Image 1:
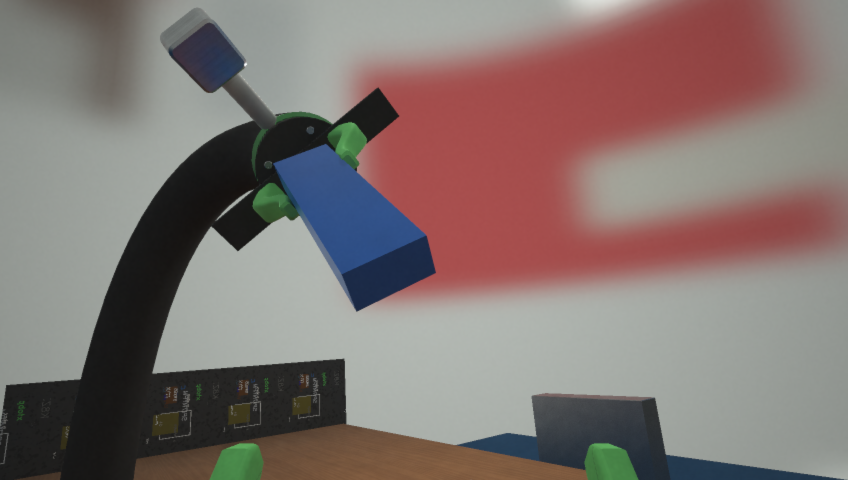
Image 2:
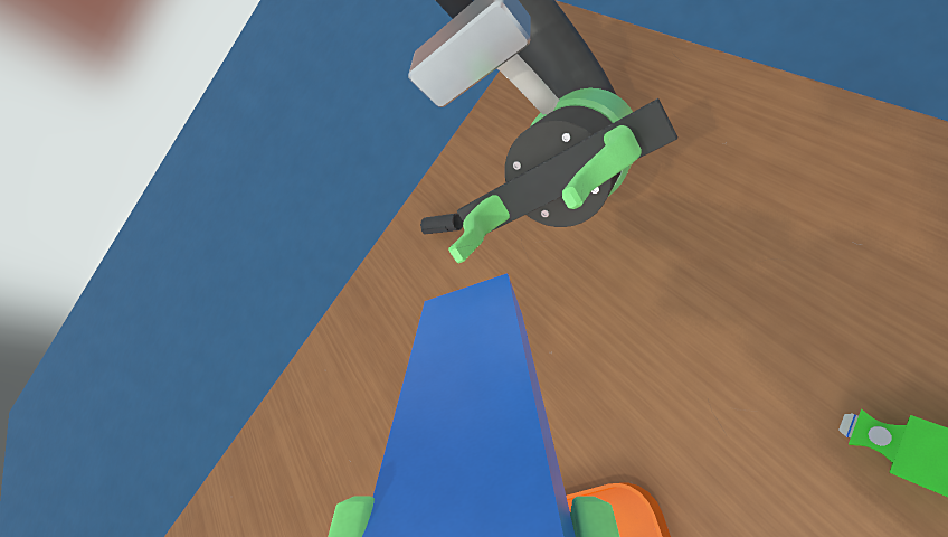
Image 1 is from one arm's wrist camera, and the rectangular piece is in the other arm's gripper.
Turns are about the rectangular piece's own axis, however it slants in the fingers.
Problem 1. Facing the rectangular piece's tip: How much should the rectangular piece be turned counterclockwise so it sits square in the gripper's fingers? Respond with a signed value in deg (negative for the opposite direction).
19.6
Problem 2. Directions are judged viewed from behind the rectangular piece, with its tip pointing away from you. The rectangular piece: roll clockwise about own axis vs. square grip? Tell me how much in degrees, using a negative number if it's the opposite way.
-19.6
